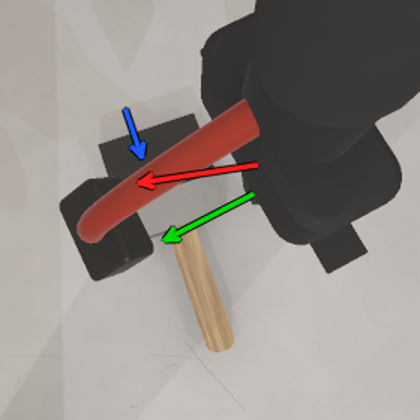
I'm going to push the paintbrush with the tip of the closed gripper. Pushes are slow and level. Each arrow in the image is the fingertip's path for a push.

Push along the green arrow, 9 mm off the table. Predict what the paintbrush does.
It slides, and turns clockwise by about 30° (seen from above).
